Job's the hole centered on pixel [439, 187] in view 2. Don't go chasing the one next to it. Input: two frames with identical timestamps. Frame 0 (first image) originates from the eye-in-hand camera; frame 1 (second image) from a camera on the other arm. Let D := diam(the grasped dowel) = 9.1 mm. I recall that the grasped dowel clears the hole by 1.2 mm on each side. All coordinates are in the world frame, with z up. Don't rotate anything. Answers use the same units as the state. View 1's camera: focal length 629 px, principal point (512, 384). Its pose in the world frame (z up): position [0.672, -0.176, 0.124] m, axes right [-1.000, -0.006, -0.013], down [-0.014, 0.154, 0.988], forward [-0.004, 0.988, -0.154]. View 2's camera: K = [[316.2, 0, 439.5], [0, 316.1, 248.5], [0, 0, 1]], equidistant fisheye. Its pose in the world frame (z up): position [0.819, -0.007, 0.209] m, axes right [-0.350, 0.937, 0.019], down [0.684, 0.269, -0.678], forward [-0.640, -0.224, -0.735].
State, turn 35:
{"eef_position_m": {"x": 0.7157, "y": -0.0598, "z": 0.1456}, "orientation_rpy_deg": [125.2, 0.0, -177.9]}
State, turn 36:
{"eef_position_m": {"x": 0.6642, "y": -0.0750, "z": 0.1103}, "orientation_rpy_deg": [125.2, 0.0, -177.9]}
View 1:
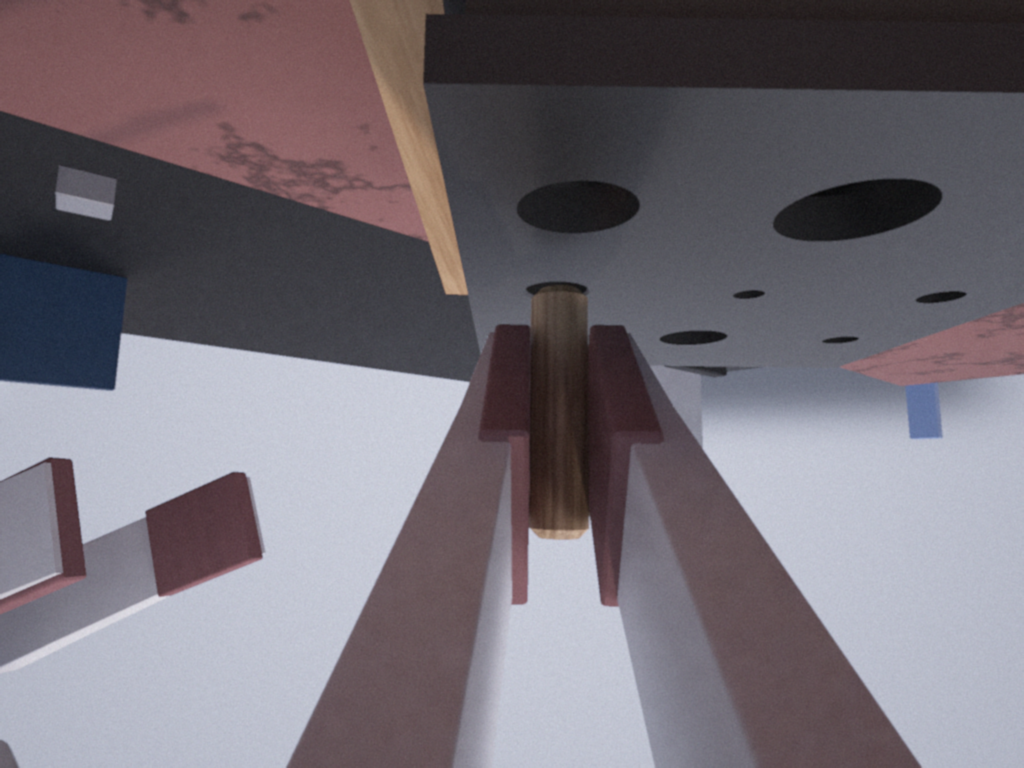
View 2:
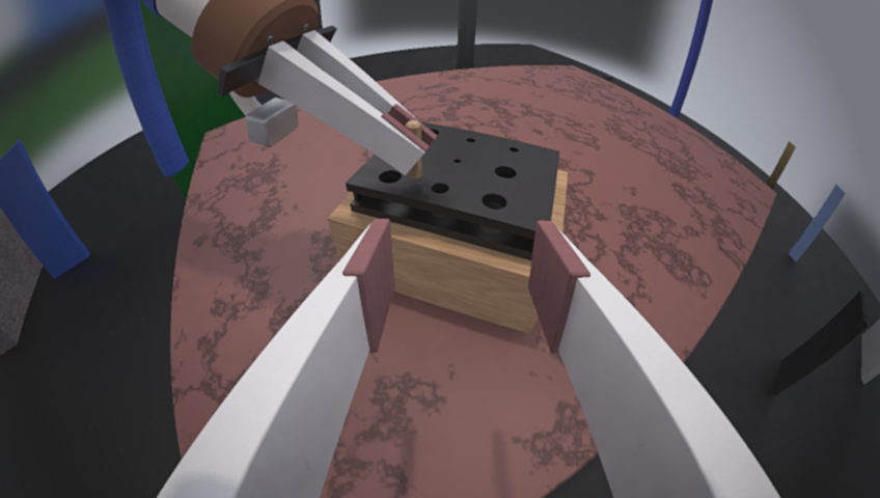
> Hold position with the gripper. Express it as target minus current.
{"x": 0.0000, "y": 0.0000, "z": 0.0000}

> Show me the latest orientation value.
[125.2, 0.0, -177.9]

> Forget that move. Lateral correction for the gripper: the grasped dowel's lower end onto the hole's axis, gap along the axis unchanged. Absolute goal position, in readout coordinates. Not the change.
{"x": 0.6634, "y": -0.0580, "z": 0.1103}
